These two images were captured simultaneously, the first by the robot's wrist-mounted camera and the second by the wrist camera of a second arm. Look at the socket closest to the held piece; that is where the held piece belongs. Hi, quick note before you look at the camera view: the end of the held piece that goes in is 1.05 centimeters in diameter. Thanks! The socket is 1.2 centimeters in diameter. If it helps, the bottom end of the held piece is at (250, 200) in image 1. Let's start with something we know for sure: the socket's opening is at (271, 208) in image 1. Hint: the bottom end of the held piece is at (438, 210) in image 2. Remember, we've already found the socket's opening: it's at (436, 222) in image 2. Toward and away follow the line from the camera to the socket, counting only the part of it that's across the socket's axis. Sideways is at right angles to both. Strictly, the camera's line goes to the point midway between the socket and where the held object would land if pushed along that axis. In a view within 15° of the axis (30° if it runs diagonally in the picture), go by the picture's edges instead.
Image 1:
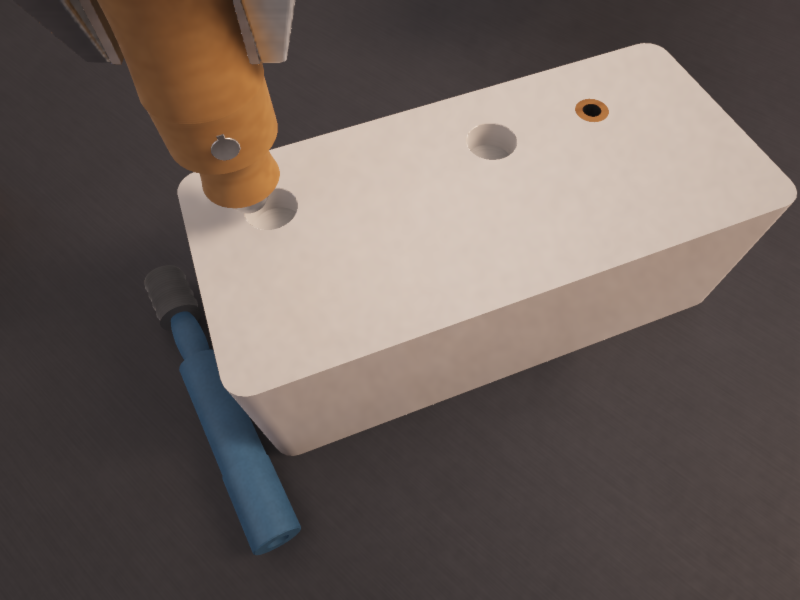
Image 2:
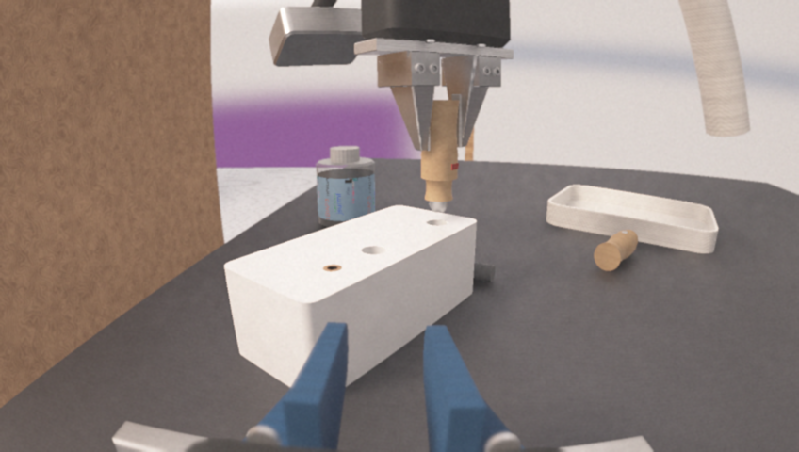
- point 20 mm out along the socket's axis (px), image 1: (247, 143)
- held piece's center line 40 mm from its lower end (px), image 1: (182, 32)
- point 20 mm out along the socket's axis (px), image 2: (437, 187)
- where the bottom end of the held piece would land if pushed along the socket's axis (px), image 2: (438, 220)
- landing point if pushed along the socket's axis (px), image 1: (256, 217)

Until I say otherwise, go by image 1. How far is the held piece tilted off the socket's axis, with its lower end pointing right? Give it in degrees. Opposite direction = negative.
0

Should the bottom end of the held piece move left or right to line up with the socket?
right

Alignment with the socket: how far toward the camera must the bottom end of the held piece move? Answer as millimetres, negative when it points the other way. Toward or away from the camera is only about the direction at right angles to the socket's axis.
-1.2
